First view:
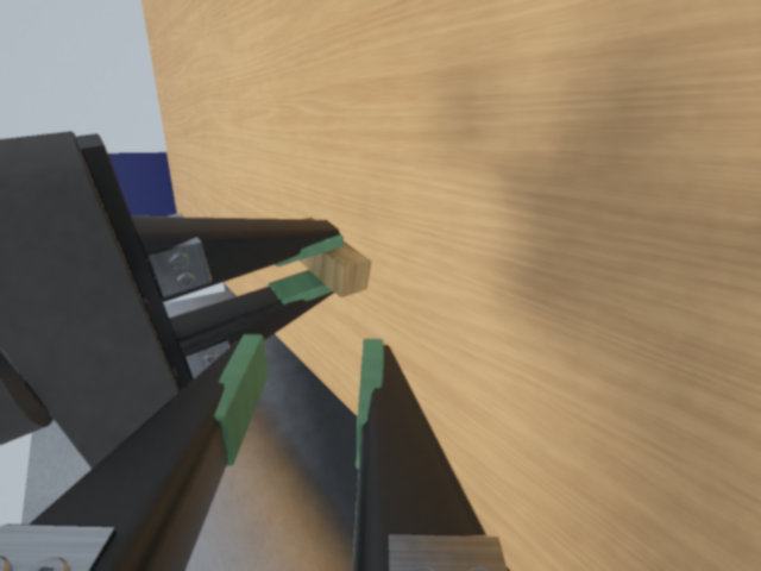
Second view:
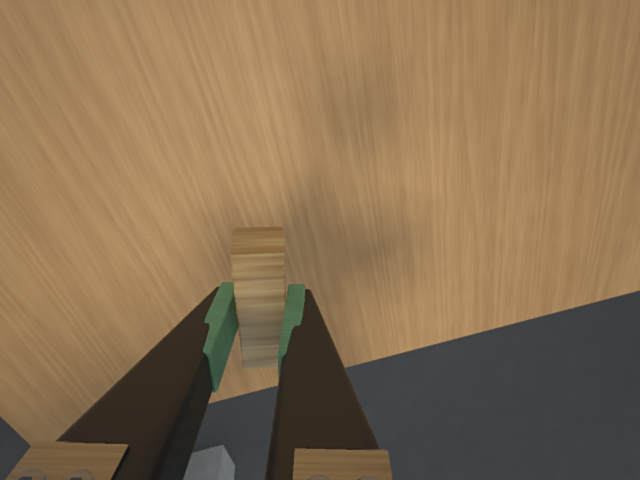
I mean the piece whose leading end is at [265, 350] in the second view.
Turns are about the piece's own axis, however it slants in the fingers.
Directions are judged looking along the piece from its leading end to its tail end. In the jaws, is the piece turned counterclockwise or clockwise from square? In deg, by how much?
clockwise, 8°
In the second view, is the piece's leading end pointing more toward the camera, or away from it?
away
